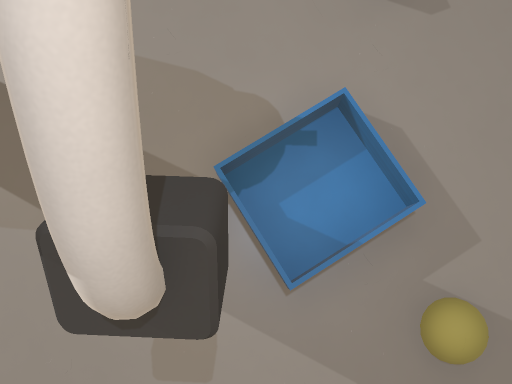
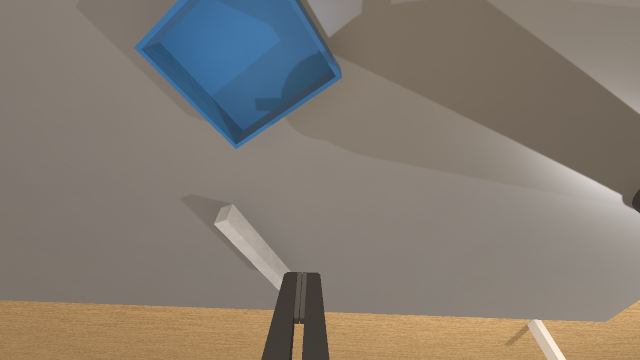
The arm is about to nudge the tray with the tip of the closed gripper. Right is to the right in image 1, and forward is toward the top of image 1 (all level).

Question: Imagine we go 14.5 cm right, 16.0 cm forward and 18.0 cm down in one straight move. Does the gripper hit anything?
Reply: Yes
